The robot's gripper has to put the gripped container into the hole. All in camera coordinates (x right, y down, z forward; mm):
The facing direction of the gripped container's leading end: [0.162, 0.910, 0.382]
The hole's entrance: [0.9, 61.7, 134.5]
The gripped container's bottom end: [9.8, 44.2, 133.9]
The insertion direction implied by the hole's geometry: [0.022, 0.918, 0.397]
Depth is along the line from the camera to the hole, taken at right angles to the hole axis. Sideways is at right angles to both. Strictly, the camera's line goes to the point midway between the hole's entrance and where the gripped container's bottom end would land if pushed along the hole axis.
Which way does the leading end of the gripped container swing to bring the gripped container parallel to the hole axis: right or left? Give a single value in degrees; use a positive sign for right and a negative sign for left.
-8

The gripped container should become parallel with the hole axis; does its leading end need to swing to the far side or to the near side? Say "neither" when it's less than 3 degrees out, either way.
neither

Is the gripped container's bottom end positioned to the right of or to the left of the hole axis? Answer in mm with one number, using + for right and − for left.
9.0

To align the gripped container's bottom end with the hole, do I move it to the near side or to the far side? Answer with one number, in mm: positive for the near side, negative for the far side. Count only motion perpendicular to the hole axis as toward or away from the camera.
6.7
